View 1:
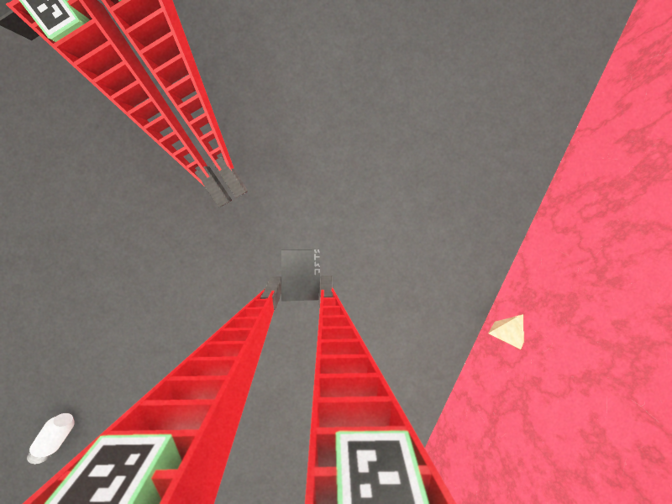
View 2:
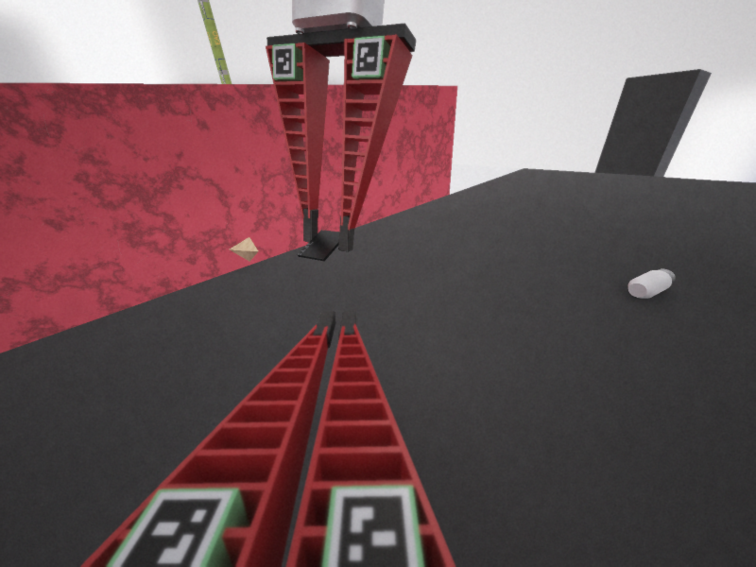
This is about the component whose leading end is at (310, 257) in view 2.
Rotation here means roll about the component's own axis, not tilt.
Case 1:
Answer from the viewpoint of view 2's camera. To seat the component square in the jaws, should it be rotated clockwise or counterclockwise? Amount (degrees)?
clockwise, 6.7°
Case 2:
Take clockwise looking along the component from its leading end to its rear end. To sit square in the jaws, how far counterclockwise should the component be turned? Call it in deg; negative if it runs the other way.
-6.7
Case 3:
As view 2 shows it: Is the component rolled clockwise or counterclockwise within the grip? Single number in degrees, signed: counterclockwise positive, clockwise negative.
+6.7
